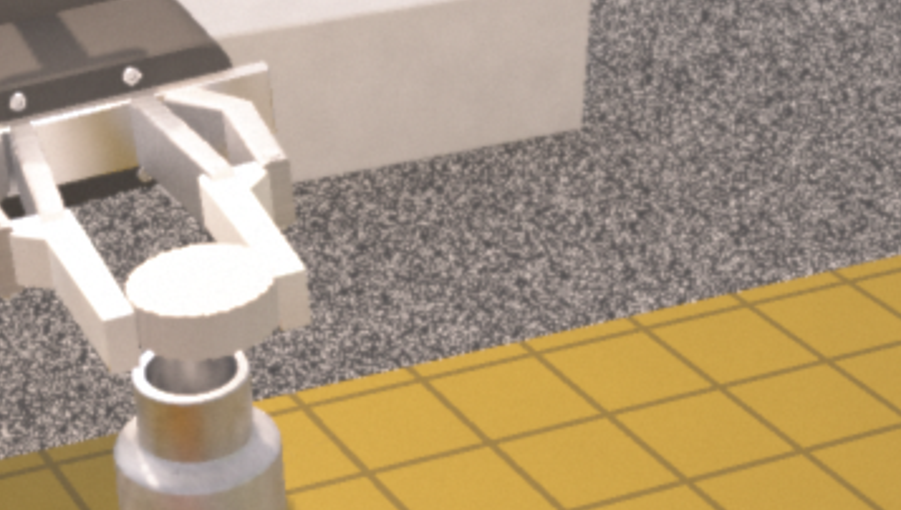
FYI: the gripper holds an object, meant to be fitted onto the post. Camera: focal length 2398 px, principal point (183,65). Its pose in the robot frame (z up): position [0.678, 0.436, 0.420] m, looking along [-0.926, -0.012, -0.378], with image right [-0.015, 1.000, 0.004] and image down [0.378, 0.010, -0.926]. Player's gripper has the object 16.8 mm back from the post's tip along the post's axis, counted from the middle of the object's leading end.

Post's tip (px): (190,369)
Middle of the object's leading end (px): (206,323)
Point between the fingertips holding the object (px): (208,321)
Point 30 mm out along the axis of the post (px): (181,266)
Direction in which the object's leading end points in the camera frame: [0.13, 0.92, 0.38]
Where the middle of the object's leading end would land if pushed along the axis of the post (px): (211,380)
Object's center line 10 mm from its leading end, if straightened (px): (203,288)
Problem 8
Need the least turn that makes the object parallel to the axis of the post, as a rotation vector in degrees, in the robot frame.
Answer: [-3, 3, 0]
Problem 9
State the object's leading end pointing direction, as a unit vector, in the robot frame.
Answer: [0.00, 0.13, -0.99]
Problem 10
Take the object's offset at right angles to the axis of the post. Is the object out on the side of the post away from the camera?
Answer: No
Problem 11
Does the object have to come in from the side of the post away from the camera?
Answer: No
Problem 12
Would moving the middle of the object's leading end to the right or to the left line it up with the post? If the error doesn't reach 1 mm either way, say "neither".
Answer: Left
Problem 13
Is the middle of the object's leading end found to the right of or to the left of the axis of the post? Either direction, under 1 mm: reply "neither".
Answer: Right
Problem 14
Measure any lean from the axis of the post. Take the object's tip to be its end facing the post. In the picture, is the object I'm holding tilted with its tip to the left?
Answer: No
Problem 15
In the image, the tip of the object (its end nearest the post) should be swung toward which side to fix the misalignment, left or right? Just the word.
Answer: left
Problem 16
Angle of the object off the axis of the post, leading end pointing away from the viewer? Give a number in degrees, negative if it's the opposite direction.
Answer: -4
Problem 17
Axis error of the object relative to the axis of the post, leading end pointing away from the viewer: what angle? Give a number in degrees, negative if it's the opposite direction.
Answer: -4
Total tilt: 4°
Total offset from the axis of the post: 7.8 mm
